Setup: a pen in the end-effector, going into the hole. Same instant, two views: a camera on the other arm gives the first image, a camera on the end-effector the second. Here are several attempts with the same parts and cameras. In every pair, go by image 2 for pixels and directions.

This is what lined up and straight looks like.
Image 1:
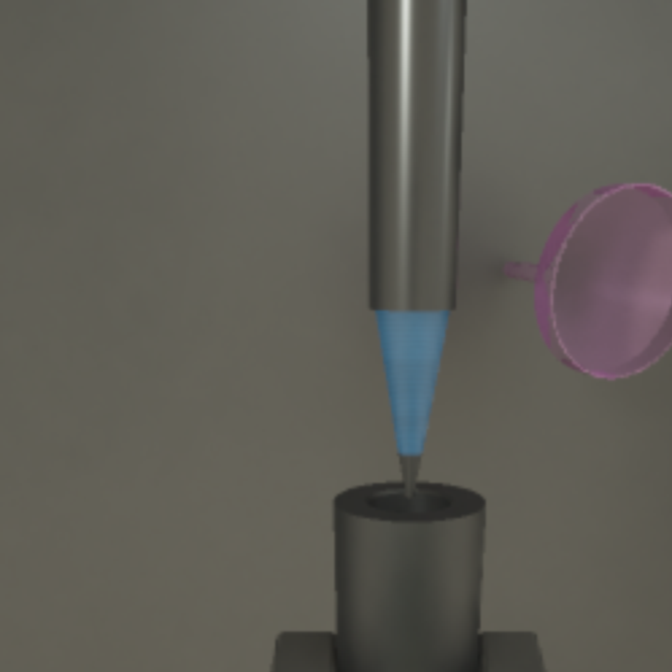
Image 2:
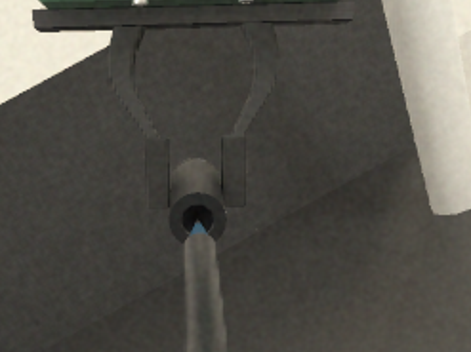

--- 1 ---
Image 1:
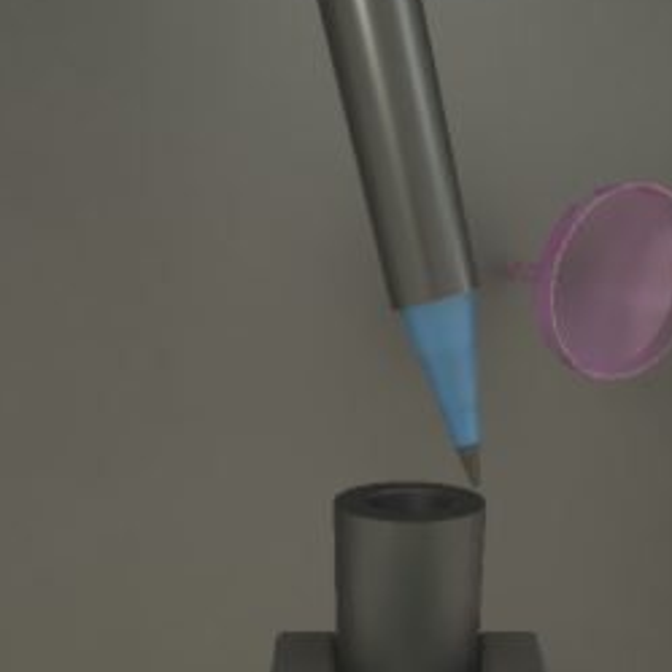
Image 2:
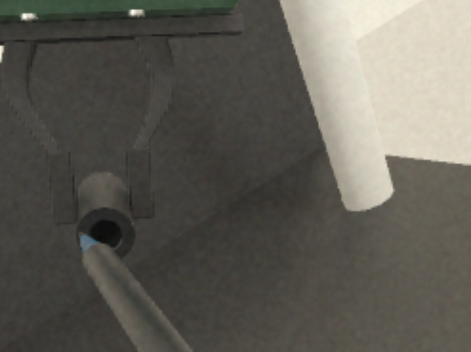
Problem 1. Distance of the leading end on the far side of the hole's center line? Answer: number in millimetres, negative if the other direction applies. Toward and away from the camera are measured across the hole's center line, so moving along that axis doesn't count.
-1.8
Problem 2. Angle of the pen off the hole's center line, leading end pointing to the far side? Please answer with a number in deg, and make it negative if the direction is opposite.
1
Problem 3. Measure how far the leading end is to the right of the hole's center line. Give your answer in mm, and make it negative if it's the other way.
-8.7
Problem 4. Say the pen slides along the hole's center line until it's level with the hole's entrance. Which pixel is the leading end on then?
[80, 230]

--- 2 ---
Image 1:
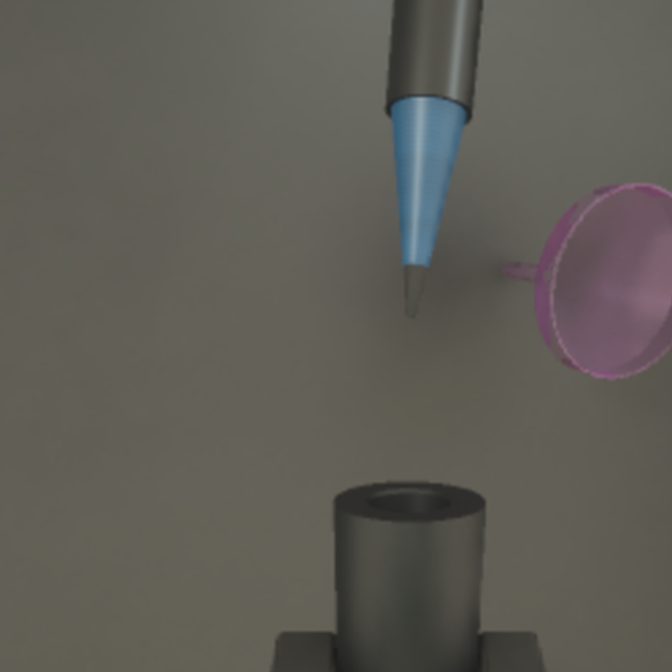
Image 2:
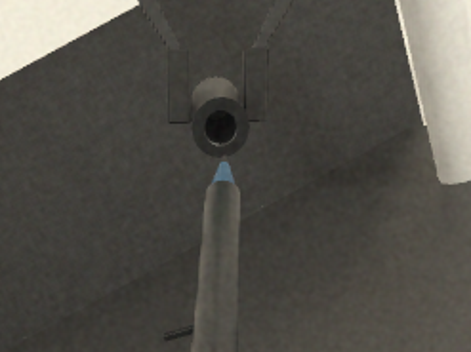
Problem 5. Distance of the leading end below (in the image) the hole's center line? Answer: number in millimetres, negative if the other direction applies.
3.5
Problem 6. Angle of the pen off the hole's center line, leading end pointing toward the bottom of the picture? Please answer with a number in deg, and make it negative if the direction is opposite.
-13
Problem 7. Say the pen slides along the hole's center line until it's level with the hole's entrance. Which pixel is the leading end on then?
[220, 138]

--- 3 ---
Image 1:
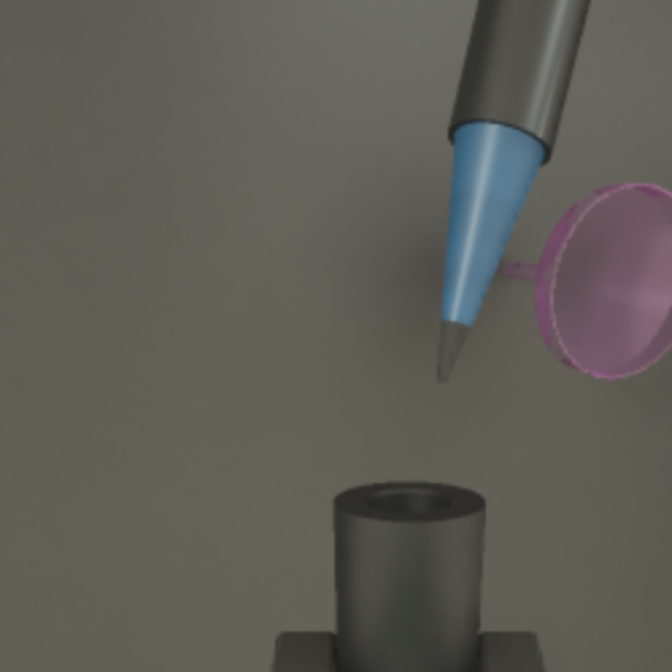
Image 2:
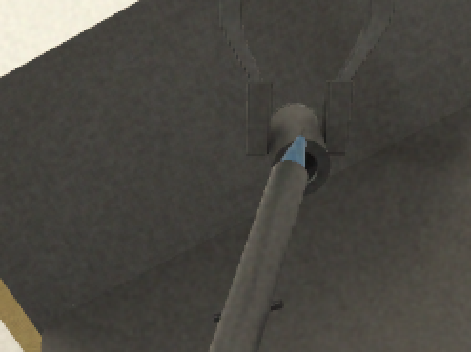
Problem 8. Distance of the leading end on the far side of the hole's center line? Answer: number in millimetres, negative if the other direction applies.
-18.5
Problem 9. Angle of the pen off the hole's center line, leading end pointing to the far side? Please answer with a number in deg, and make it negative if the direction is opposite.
-9
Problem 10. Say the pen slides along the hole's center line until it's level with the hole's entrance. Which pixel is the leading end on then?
[299, 112]

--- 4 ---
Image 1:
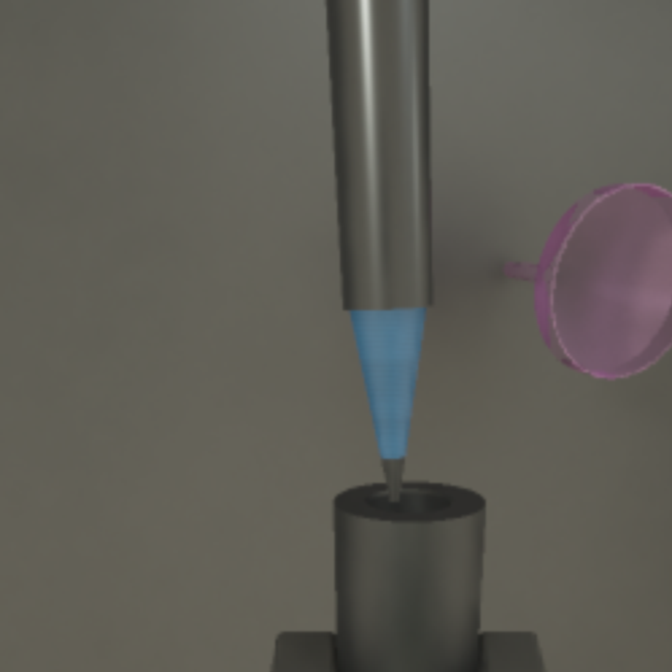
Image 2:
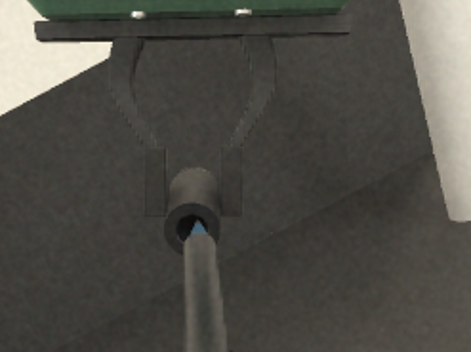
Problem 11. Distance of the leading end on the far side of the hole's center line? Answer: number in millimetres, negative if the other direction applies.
-3.8
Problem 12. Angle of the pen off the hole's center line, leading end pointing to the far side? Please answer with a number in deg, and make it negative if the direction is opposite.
0
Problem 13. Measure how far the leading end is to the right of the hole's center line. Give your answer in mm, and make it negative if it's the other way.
1.8
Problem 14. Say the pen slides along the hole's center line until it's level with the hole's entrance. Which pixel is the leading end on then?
[197, 220]

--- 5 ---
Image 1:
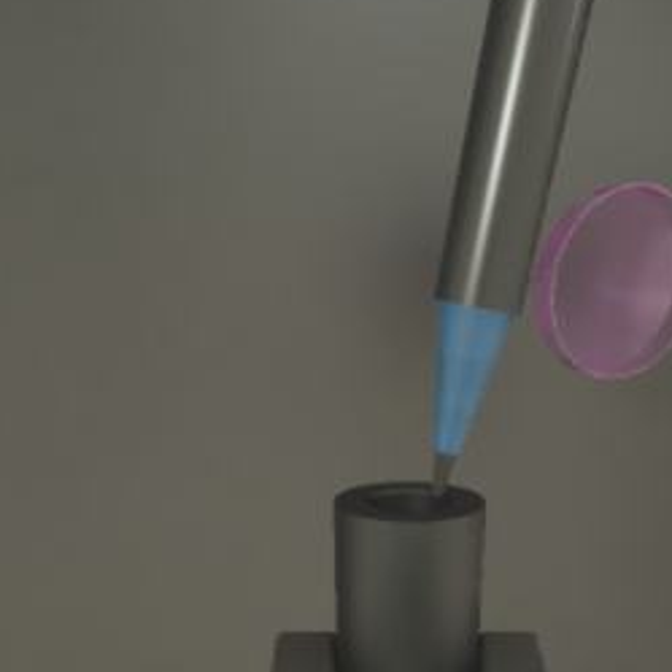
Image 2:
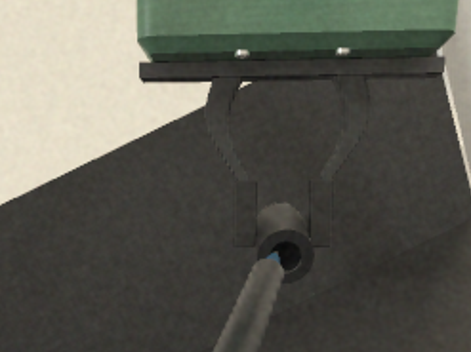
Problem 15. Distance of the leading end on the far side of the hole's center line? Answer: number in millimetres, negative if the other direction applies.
-3.1
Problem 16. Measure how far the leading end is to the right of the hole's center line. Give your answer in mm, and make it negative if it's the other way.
-2.8
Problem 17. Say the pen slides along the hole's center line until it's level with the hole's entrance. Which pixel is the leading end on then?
[276, 251]
